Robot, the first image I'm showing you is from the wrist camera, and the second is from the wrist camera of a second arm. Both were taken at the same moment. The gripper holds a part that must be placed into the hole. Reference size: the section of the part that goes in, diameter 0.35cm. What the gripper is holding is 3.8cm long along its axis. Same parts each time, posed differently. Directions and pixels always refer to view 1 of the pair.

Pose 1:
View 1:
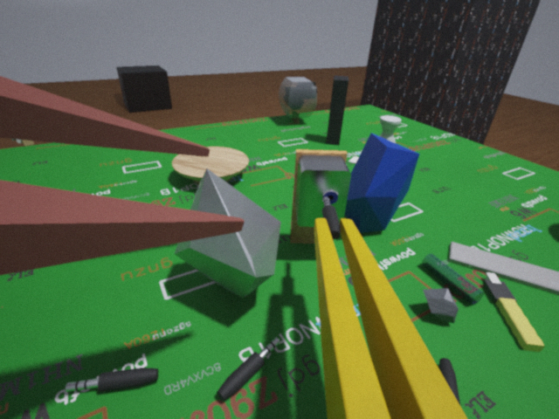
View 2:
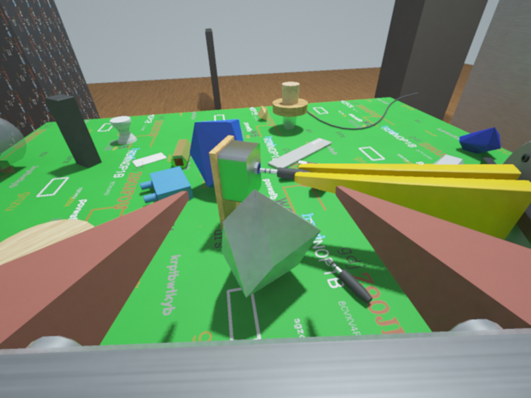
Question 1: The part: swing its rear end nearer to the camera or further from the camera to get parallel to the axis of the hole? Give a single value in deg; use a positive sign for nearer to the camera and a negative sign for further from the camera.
-3.6
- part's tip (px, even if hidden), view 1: (325, 199)
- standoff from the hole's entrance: 0.2 cm

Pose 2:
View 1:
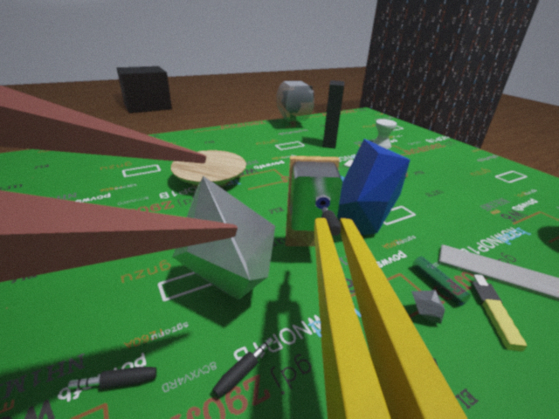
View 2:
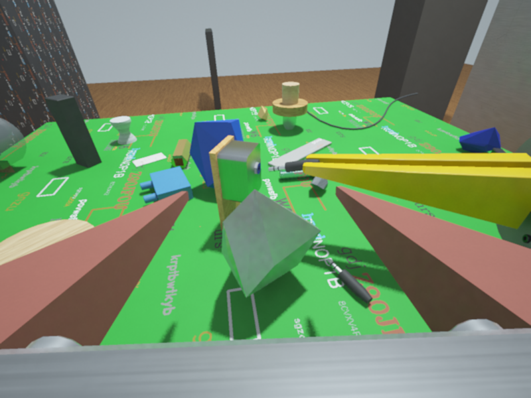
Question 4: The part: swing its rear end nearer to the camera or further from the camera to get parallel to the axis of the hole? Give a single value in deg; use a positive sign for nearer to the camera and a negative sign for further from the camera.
-16.7
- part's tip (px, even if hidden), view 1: (324, 209)
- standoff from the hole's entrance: 0.8 cm
